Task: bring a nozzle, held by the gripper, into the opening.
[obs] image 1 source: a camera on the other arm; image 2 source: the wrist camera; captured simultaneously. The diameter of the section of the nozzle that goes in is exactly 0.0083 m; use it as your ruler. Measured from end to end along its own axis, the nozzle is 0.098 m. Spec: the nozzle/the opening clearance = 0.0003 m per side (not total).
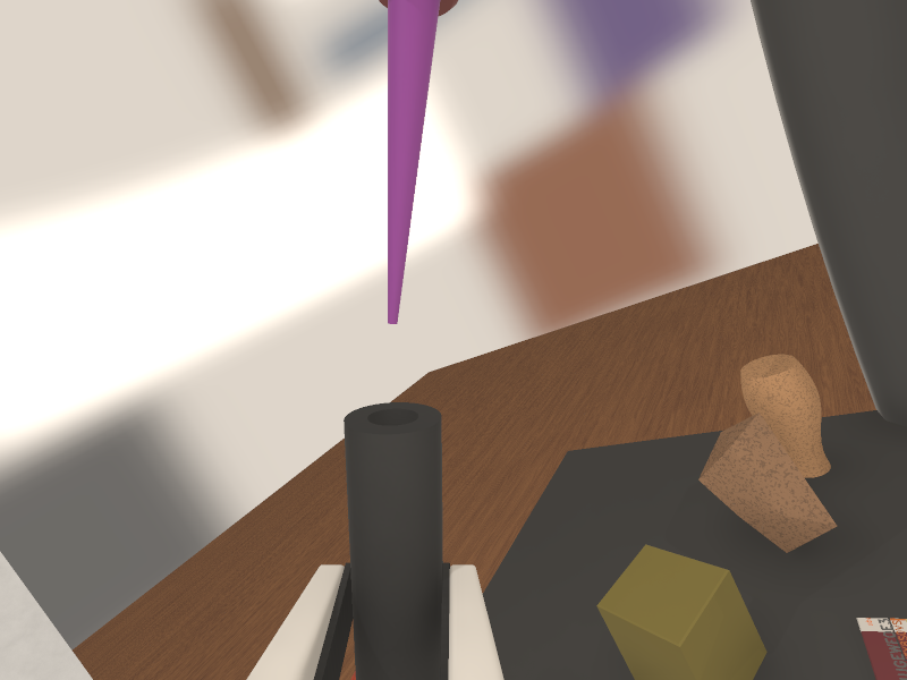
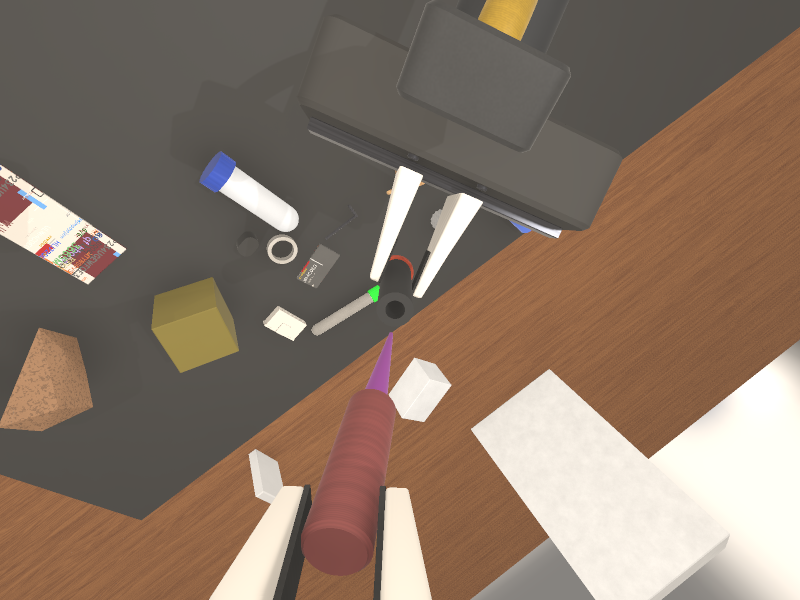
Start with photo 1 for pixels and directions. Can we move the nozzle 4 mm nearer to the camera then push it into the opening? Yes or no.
No. Tilt the nozzle's back end 5 degrees to the left, pivoting on its tip. Then make that move, and slide it straight in.
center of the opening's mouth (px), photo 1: [393, 416]
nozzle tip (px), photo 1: [392, 323]
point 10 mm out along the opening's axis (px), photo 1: [391, 359]
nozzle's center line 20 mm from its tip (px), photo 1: [400, 206]
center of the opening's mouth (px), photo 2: [395, 309]
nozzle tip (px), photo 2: [391, 334]
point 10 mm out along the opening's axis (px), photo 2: [394, 319]
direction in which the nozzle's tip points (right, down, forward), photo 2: [0.09, -0.34, 0.94]
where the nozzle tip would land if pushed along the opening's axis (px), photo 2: [391, 318]
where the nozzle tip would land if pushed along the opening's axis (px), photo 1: [394, 408]
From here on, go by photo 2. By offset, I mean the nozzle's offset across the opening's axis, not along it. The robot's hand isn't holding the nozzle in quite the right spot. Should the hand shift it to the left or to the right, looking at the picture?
It should shift it to the right.
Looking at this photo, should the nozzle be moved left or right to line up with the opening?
It should be moved right.
